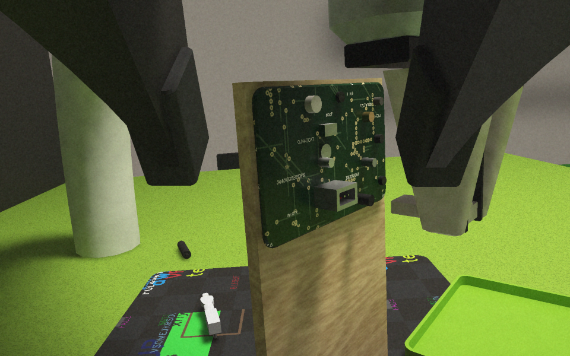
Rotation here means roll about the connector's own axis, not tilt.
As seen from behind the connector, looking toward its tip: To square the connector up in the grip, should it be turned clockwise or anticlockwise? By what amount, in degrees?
0°
